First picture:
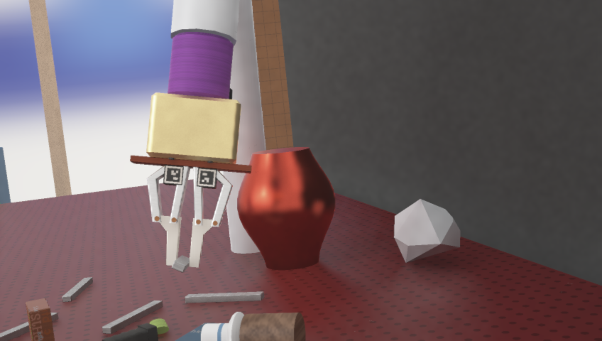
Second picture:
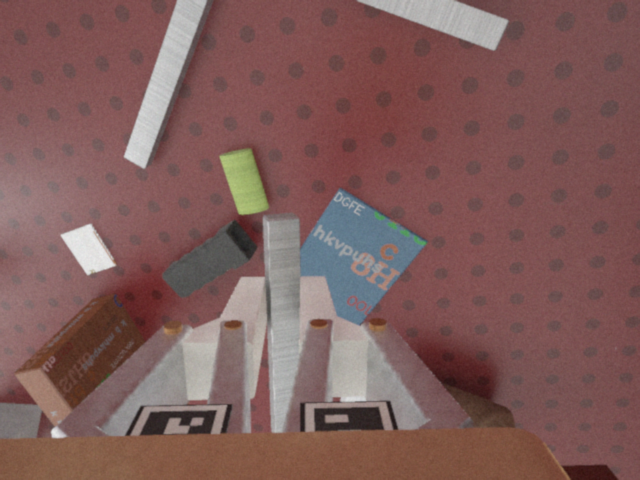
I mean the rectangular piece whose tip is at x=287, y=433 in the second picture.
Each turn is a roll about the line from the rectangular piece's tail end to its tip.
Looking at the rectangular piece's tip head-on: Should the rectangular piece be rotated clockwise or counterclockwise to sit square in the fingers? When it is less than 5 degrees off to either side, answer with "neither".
Counterclockwise

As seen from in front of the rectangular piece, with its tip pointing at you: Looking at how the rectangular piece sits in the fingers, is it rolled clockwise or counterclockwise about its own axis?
Clockwise

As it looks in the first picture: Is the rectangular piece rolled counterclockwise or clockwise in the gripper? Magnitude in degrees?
Clockwise, 18 degrees

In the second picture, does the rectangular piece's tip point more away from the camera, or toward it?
Away

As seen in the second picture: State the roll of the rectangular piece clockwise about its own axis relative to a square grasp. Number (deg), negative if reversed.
-18
